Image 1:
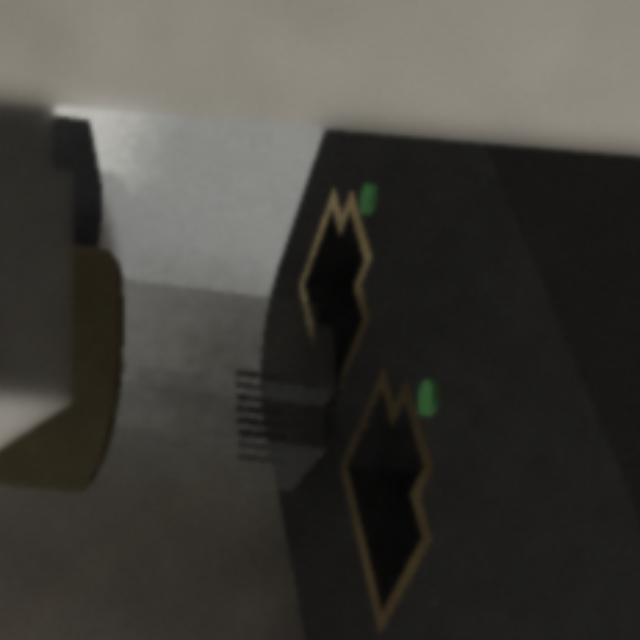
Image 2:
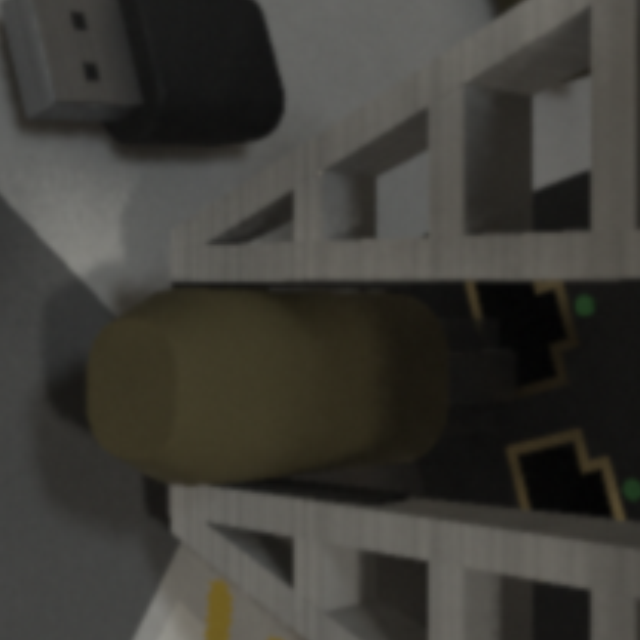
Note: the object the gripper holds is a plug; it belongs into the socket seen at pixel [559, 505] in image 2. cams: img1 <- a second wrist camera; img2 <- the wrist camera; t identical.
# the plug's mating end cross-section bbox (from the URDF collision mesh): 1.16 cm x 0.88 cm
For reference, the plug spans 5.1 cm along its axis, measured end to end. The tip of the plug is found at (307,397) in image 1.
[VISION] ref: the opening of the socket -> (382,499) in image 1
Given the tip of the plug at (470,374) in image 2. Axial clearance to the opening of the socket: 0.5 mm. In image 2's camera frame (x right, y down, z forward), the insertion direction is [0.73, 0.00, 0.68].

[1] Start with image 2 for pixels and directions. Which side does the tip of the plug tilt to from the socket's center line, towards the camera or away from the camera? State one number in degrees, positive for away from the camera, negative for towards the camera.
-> 3.3
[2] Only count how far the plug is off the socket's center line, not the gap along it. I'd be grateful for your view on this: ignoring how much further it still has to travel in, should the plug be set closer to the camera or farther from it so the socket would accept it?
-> closer
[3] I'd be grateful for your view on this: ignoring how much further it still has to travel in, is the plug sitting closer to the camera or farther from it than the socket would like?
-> farther
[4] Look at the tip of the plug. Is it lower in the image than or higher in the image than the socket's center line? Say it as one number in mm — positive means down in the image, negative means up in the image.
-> -14.3
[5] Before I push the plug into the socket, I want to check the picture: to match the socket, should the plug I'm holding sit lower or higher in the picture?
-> lower
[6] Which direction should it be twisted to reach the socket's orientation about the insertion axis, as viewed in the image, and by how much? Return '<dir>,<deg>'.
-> counterclockwise,16.4
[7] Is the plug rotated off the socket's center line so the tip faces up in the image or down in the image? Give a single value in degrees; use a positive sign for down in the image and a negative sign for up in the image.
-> 0.3
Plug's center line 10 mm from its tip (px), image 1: (169,381)
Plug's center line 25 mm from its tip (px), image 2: (326,380)
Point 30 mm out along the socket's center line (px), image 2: (371,538)
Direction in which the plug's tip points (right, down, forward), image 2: [0.69, 0.01, 0.72]
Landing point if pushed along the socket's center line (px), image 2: (473,373)
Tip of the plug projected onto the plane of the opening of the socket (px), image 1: (313,398)
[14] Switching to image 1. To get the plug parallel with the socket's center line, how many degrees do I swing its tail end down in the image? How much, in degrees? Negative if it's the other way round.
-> 2.2
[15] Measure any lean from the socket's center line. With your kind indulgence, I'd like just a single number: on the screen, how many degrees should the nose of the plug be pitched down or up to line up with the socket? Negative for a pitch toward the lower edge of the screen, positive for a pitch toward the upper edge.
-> +2.2°
